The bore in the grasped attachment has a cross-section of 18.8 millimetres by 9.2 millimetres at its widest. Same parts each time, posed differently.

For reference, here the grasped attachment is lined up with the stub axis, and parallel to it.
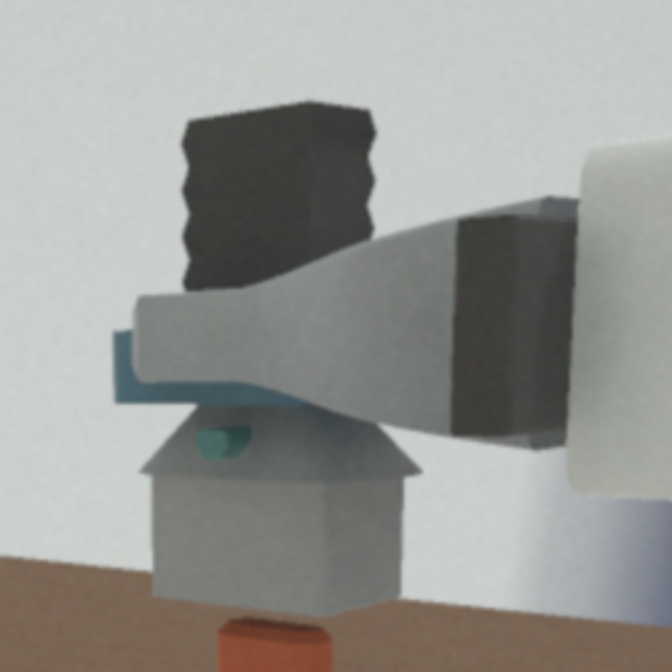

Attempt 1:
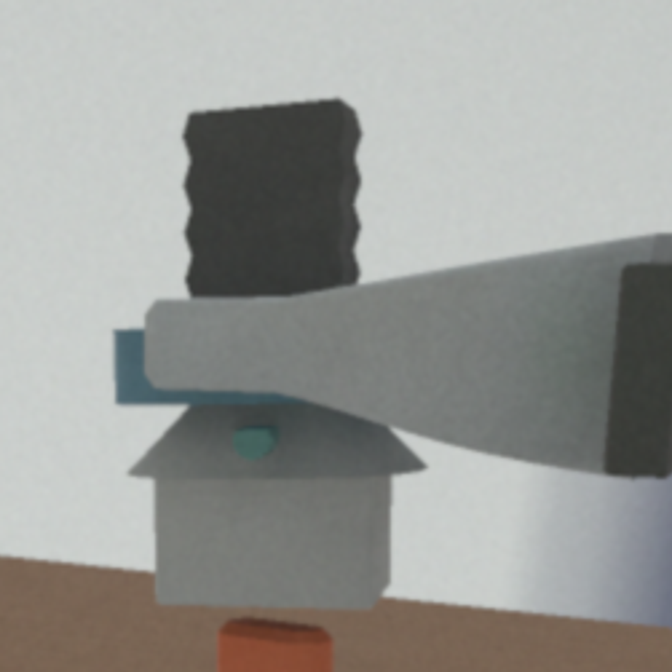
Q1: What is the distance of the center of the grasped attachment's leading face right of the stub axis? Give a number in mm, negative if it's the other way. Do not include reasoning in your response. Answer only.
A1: 0.0

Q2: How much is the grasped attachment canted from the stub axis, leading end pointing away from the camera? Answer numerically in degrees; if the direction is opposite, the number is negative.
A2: 0.7

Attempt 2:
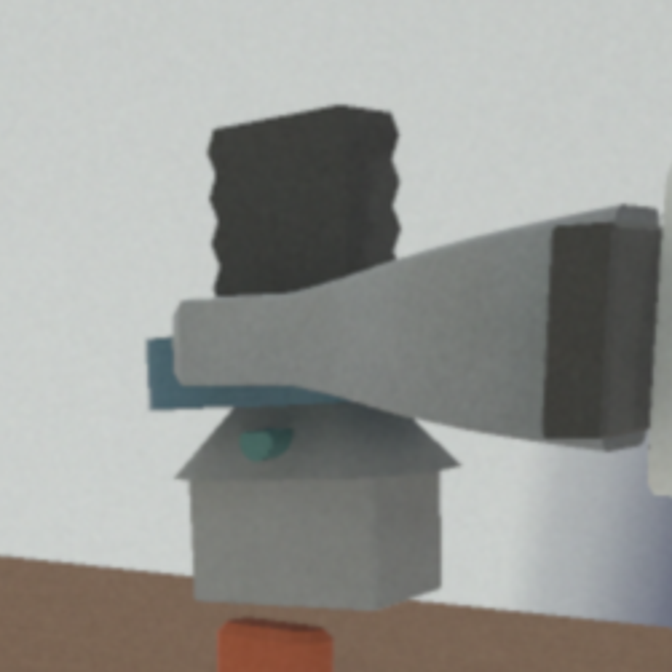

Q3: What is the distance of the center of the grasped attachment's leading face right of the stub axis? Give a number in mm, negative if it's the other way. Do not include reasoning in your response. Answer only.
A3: 5.8

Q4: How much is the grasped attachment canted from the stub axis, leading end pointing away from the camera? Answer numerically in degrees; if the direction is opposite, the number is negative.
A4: -0.6

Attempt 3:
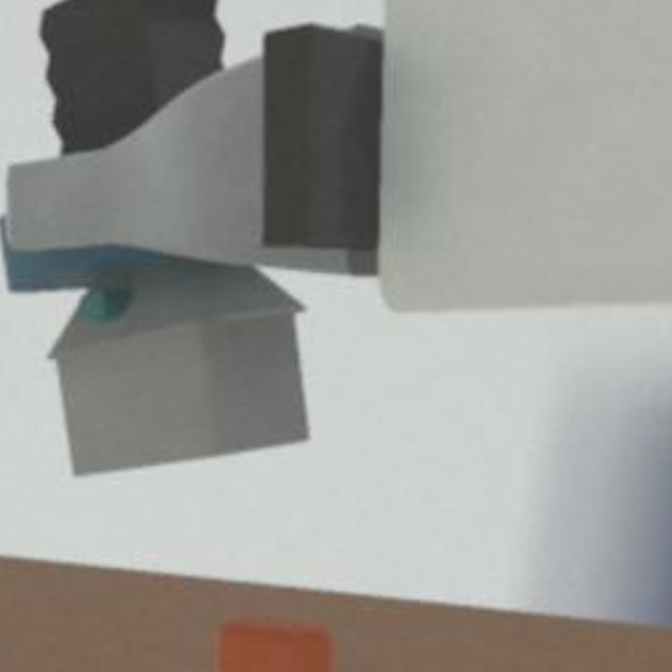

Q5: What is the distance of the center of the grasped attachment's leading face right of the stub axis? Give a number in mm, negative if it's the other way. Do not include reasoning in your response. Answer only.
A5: -11.9

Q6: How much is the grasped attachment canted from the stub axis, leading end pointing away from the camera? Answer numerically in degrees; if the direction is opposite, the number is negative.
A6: -3.6

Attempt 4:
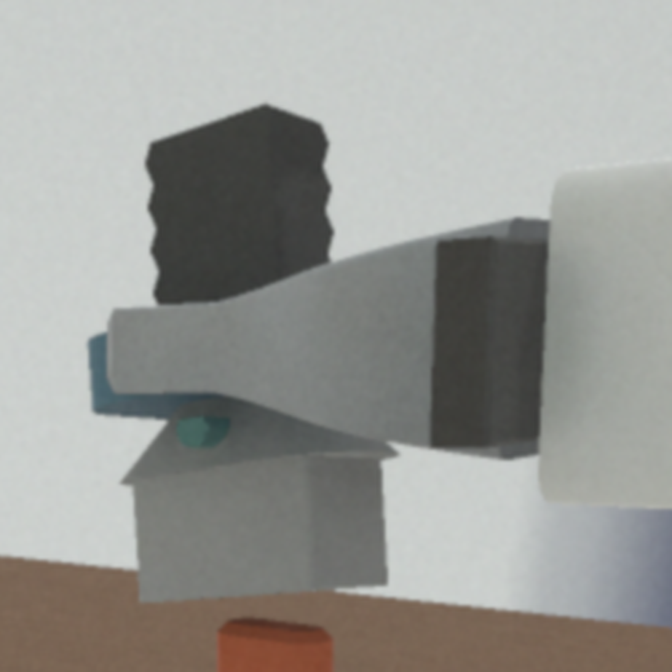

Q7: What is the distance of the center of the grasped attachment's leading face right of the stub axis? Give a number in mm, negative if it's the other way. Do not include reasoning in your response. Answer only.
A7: -1.7

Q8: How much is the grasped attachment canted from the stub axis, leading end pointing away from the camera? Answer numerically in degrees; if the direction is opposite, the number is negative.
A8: -9.7

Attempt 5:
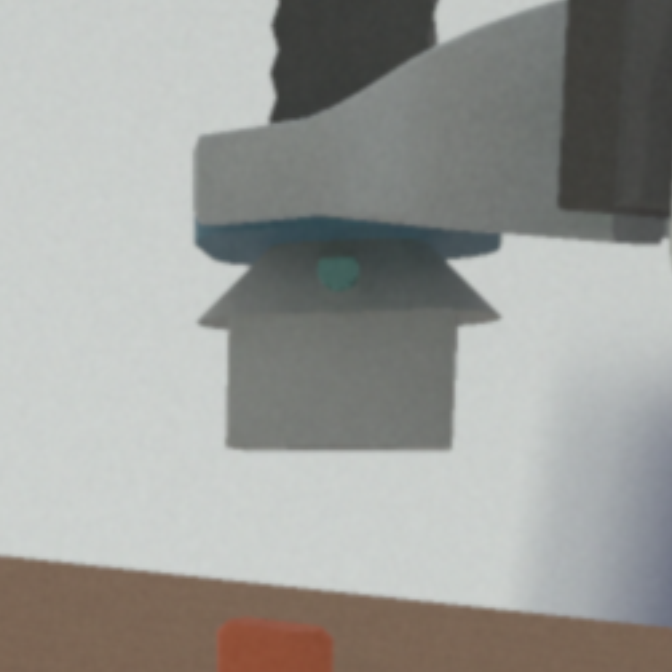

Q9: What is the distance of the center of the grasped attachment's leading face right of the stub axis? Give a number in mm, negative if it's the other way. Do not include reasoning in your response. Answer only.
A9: 8.8

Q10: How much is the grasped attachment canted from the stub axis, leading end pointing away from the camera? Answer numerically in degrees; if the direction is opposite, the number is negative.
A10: -5.5
